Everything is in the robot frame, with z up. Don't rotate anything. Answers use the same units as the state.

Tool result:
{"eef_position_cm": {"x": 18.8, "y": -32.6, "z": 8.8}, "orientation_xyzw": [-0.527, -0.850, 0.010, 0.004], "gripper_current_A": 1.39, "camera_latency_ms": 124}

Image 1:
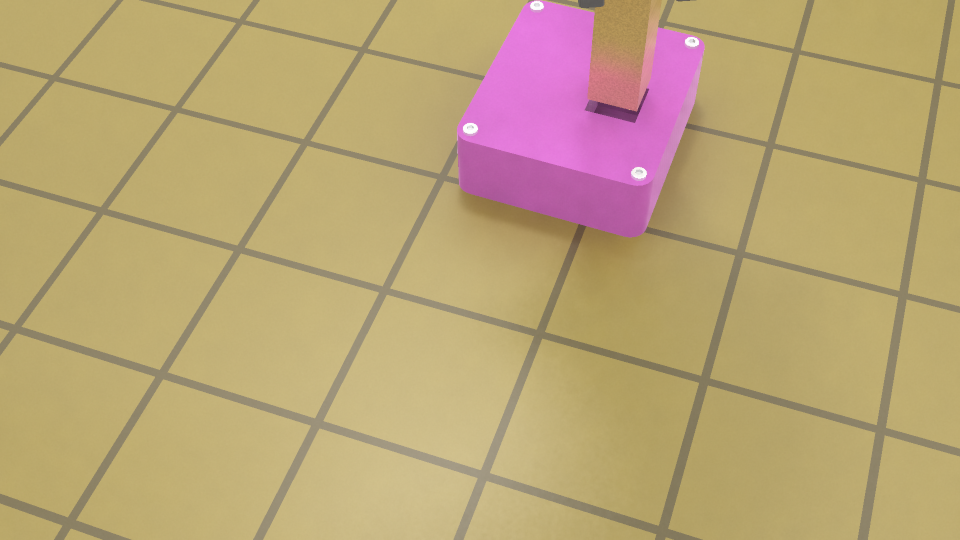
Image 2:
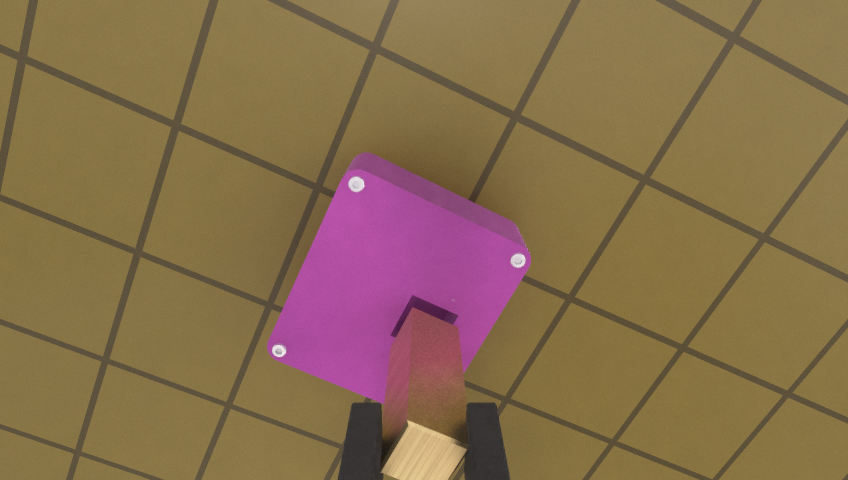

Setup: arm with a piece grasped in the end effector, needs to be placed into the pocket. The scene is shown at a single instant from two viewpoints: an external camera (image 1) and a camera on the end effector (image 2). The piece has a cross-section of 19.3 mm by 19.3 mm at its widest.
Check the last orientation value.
[-0.527, -0.850, 0.010, 0.004]
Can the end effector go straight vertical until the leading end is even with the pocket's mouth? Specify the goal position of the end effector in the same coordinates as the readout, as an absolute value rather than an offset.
{"x": 18.8, "y": -32.6, "z": 8.2}
